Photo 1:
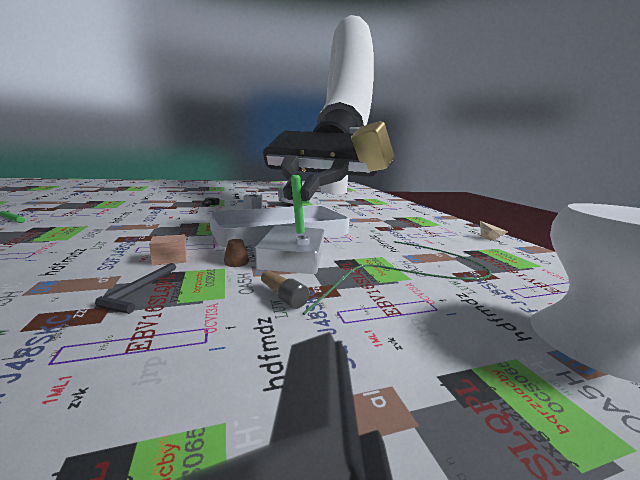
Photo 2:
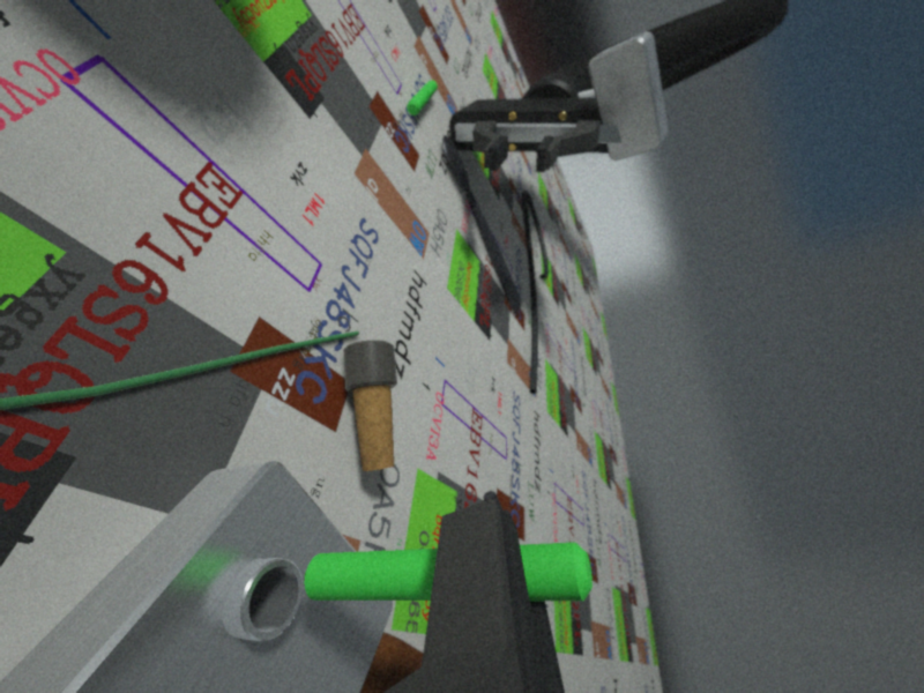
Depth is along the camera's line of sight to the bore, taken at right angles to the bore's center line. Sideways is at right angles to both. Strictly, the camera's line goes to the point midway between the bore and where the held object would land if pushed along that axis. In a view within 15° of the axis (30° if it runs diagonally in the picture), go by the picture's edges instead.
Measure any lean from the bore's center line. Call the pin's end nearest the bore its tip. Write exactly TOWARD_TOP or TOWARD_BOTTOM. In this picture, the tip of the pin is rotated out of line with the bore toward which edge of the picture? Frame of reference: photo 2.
TOWARD_BOTTOM
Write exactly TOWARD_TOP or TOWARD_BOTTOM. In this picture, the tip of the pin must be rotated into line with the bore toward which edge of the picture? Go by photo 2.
TOWARD_TOP
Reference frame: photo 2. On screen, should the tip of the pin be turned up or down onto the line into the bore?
up
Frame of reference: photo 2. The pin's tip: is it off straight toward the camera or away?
Toward, by 8°.
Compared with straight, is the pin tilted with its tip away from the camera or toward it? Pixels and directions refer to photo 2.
It's tilted with its tip toward the camera.
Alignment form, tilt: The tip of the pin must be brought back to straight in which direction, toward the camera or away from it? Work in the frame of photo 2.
The tip must be brought back 8° away from the camera.
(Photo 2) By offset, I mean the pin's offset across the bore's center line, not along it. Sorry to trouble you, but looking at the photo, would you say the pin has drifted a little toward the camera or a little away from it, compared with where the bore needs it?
away
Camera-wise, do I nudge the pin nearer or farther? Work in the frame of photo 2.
nearer
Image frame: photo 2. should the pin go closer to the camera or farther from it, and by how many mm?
closer to the camera, 4 mm
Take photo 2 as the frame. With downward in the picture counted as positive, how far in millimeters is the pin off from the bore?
-4 mm
